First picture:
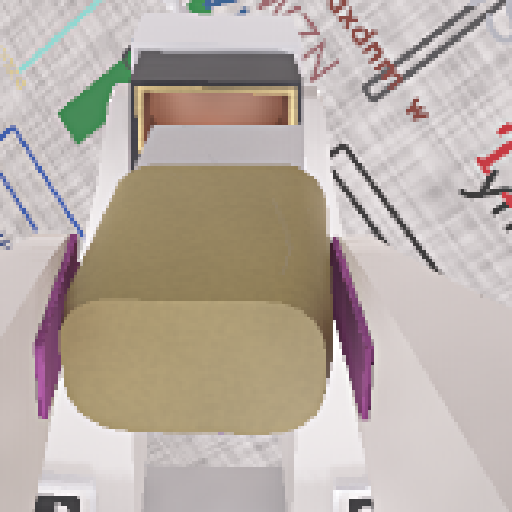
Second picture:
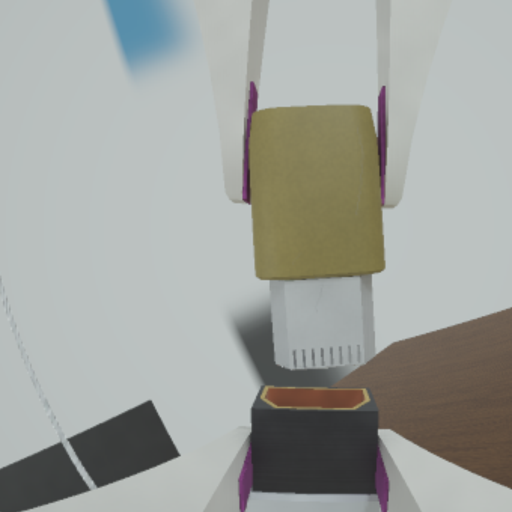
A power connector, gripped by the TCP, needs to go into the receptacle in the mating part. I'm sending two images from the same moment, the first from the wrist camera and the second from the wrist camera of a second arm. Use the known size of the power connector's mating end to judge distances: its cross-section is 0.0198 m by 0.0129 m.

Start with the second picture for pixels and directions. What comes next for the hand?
Swing the power connector's rear end 5° right and 3° away from the camera, pivoting on its tip. Twist it 3° clockwise, as seen from its rear end. Shift the power connector 1.9 mm left and 1.6 mm away from the camera. Then guide it straight in.
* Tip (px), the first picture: (230, 169)
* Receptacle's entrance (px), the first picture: (215, 139)
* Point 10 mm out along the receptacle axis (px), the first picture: (215, 161)
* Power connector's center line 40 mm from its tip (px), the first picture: (201, 321)
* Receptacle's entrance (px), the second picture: (315, 397)
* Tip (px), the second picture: (325, 359)
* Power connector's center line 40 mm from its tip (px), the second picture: (313, 158)
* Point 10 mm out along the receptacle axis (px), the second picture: (316, 350)
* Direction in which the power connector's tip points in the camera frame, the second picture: [0.06, 1.00, -0.03]
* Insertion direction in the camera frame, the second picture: [-0.02, 1.00, -0.08]
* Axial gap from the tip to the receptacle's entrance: 8.6 mm
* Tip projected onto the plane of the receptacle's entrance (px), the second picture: (324, 400)
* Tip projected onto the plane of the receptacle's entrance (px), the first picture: (229, 149)
